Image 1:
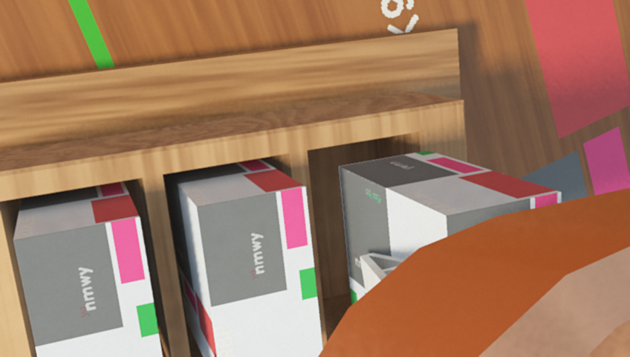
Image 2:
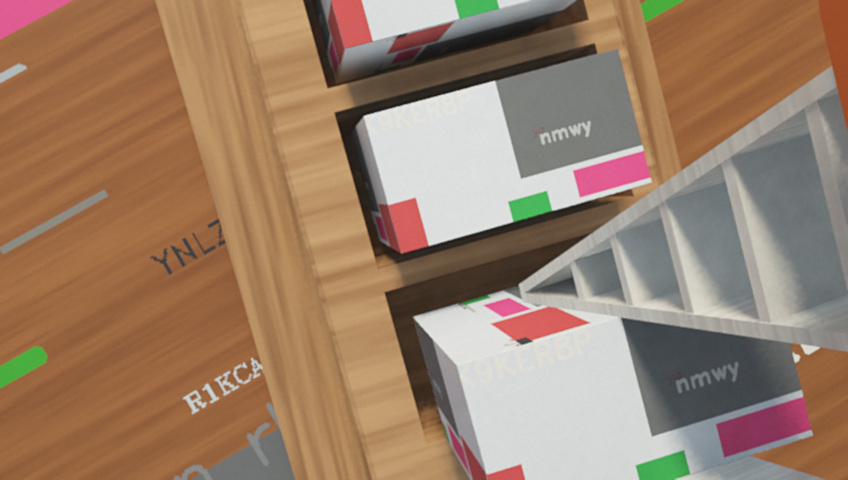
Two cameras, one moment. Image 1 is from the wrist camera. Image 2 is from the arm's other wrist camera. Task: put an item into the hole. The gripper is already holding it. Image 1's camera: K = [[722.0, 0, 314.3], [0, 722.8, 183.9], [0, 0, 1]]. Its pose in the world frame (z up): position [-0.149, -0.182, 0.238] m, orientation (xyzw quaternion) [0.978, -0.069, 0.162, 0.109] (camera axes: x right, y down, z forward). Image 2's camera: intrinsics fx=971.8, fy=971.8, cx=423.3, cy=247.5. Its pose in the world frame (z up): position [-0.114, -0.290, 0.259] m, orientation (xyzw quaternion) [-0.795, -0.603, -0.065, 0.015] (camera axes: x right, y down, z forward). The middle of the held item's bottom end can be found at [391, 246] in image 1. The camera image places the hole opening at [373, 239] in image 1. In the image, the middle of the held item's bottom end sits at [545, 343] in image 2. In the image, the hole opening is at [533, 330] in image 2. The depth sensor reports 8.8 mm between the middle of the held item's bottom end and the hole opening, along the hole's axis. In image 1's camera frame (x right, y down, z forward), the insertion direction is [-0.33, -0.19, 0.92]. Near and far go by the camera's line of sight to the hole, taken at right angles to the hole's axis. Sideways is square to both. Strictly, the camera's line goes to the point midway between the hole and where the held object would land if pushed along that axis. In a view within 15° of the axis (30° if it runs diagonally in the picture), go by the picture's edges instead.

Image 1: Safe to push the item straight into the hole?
Yes. It's lined up and straight, so guide it straight in.
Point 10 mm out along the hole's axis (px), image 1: [387, 248]
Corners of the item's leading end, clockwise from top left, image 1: [338, 166], [427, 150], [438, 319], [355, 340]
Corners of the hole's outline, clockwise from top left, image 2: [384, 292], [639, 218], [677, 367], [426, 444]
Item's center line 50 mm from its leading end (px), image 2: [622, 391]
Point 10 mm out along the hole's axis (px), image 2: [545, 337]
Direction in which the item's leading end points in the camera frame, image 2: [-0.12, -0.05, 0.99]
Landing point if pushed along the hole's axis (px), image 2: [535, 337]
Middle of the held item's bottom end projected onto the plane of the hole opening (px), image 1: [378, 238]
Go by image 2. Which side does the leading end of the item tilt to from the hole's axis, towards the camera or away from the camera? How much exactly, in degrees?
0 degrees
